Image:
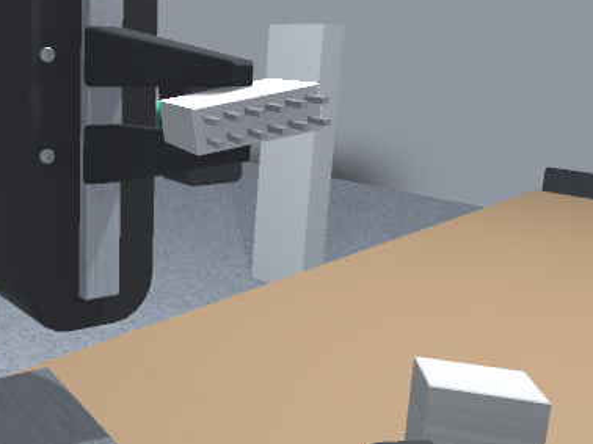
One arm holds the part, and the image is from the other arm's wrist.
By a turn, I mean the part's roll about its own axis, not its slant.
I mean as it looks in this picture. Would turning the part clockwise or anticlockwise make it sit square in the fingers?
Clockwise
